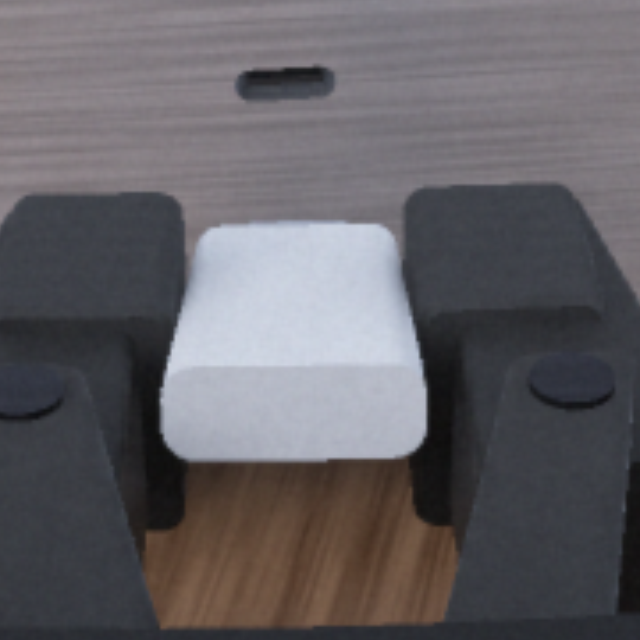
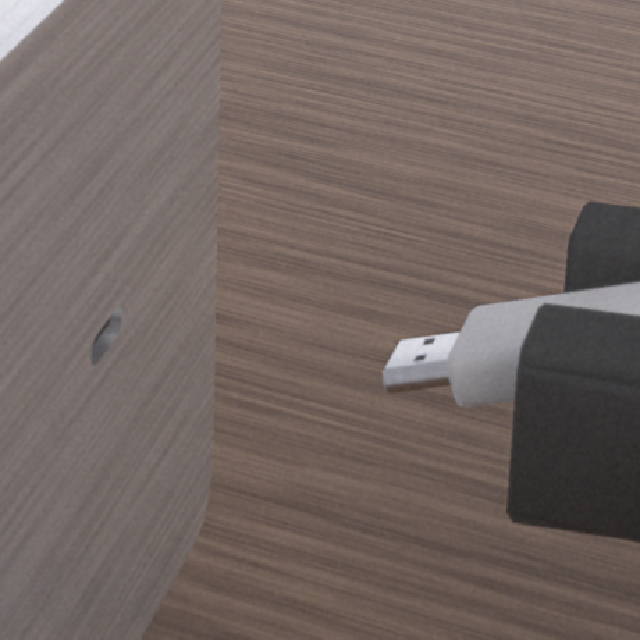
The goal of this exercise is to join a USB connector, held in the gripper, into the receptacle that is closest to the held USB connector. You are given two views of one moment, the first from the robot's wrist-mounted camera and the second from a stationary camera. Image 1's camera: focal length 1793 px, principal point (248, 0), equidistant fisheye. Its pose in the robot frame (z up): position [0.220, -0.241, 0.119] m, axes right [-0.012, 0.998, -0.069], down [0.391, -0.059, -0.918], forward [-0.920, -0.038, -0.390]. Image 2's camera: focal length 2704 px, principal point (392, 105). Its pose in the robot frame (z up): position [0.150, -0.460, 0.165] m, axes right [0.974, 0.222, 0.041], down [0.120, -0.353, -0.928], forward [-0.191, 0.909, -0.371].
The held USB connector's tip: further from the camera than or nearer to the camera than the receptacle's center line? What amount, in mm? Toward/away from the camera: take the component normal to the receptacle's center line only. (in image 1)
Nearer, 1 mm
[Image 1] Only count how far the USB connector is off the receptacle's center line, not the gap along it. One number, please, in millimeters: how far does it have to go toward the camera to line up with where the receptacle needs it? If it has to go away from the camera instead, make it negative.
-1 mm
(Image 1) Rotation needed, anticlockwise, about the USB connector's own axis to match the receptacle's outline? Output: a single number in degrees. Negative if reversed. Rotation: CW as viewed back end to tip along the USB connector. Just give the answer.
2
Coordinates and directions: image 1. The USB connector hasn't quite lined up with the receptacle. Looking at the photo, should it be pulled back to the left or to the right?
It should be pulled back to the left.
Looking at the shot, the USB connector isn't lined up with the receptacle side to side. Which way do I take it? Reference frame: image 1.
Left
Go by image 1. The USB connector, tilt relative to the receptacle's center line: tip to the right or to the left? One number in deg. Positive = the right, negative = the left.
1
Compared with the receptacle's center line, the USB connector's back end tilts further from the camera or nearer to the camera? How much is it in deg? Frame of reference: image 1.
Nearer, 17 degrees
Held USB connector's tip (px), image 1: (297, 236)
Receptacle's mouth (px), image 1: (285, 84)
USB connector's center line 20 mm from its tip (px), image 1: (295, 310)
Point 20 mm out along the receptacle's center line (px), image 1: (286, 196)
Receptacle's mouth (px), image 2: (106, 335)
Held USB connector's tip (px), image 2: (393, 367)
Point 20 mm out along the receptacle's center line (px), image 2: (314, 365)
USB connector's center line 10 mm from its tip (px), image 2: (497, 352)
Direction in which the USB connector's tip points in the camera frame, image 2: [-0.94, 0.16, 0.29]
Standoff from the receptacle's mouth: 27 mm
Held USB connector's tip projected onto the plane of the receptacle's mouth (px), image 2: (109, 326)
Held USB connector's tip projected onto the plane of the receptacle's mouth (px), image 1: (293, 77)
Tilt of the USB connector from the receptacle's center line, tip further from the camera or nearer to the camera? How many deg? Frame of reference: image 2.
Further, 8 degrees
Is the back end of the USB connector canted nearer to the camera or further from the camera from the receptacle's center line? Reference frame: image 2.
Nearer
